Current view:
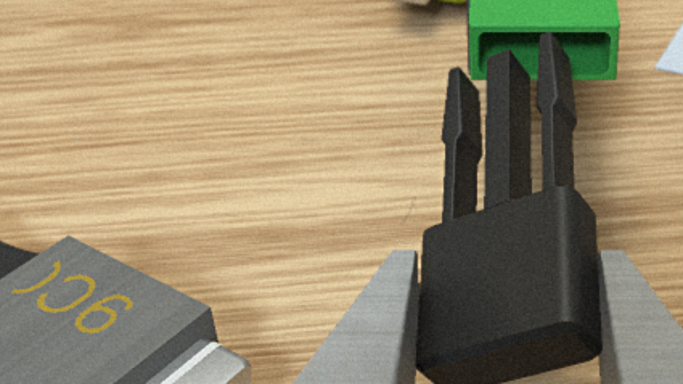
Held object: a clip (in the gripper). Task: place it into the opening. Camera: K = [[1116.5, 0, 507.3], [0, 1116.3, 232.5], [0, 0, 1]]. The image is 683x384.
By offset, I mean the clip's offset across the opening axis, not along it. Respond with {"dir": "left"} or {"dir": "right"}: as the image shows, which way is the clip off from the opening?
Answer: {"dir": "left"}
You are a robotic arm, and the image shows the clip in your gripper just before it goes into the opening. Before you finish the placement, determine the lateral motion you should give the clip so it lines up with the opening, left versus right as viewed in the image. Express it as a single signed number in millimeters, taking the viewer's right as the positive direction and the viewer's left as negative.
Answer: +5 mm
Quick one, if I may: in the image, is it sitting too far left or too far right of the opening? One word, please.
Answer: left
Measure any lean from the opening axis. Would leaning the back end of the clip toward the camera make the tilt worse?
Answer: No
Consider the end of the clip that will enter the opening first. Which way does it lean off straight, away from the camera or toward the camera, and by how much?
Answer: Toward the camera, 16°
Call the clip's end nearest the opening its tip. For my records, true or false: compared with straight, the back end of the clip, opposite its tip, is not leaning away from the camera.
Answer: False
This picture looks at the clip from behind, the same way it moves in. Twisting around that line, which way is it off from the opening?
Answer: Counterclockwise.
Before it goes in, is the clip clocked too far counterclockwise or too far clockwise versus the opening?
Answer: counterclockwise
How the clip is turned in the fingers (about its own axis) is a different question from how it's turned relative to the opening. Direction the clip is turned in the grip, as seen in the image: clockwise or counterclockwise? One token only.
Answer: counterclockwise
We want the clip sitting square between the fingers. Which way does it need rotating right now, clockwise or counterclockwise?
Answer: It needs rotating clockwise, by 28°.
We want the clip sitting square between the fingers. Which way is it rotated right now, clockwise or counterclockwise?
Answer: Right now it's rotated counterclockwise, by 28°.
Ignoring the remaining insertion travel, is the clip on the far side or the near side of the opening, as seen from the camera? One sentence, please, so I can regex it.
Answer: It is on the far side.
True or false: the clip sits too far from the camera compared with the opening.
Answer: True
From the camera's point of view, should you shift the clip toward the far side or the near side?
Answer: The near side
